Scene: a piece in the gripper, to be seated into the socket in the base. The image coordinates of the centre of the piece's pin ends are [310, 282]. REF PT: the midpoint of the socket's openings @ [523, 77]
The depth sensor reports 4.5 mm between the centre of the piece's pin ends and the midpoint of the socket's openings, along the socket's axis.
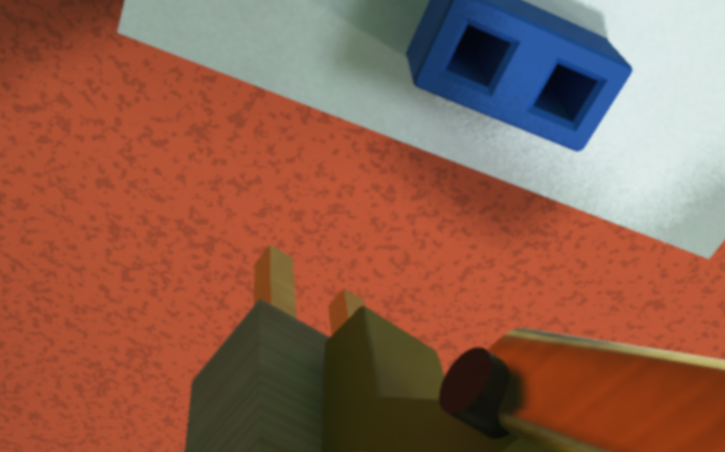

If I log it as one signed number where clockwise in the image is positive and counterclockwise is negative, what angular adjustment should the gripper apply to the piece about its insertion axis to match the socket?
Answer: -15°
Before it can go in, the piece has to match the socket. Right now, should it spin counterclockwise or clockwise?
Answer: counterclockwise
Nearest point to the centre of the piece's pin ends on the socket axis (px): [531, 91]
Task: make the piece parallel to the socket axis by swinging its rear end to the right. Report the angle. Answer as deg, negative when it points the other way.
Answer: -4
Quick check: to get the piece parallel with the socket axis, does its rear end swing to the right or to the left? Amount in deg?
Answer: 4 deg left
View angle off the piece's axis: 33 deg
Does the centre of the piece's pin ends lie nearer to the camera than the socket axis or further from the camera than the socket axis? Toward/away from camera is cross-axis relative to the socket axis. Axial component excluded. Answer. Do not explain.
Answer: Further
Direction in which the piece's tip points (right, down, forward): [-0.10, -0.58, 0.81]
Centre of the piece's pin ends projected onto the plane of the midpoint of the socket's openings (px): [311, 264]
